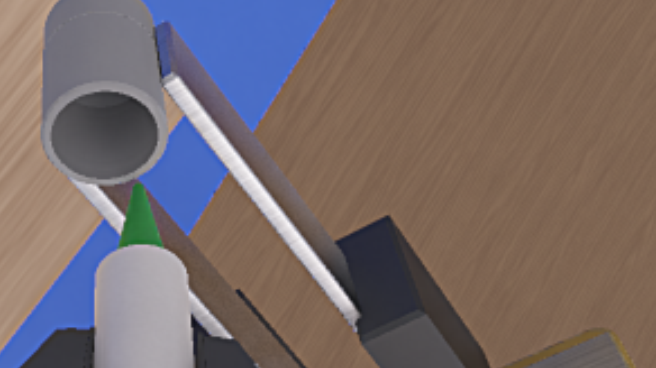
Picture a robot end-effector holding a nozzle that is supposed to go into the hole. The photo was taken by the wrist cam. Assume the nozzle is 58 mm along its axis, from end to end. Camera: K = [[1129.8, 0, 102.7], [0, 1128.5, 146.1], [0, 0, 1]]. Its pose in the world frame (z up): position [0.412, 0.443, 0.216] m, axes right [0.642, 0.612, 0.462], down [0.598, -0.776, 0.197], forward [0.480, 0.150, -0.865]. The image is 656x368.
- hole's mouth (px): (104, 136)
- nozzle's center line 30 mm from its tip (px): (142, 320)
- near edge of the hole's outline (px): (101, 91)
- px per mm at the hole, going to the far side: 5.3
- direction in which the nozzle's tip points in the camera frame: [0.01, -0.59, 0.81]

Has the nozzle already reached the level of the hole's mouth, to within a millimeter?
yes
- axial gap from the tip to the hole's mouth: 0.2 mm
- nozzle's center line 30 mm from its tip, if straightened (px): (149, 320)
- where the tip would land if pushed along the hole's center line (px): (138, 186)

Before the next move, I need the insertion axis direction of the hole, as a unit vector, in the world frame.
[0.02, 0.56, -0.83]

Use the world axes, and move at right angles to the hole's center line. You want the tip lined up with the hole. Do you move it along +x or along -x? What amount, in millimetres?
-x, 11.1 mm

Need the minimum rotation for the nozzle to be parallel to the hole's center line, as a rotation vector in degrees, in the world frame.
[-2, 1, 1]

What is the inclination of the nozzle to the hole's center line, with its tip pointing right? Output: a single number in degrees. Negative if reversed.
1.9

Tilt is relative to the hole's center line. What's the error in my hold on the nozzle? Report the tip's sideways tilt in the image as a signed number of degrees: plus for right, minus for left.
1.9°

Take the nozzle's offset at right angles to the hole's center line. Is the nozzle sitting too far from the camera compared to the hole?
Yes

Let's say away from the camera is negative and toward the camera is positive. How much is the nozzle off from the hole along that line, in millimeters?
-10.3 mm

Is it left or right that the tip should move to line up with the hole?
left

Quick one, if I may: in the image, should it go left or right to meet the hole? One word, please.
left
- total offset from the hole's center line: 11.3 mm
